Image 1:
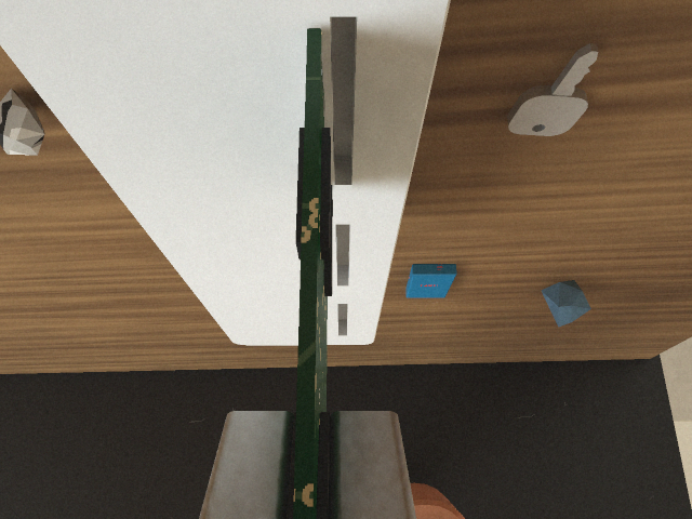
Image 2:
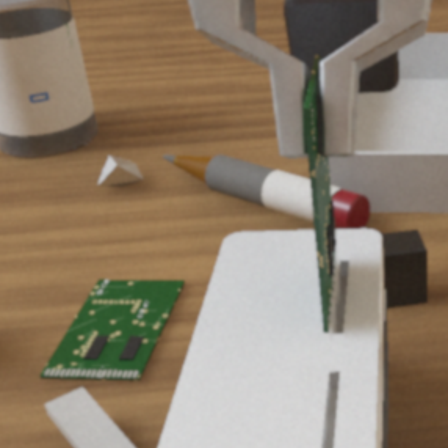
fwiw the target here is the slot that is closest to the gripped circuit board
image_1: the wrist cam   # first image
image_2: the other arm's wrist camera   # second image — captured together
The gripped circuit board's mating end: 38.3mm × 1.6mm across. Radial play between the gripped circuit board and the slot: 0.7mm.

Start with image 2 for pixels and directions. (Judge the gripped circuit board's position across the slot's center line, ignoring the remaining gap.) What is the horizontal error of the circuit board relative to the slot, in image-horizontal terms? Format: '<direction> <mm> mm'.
left 3.4 mm
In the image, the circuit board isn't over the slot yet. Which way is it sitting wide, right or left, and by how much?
Left, 3.4 mm
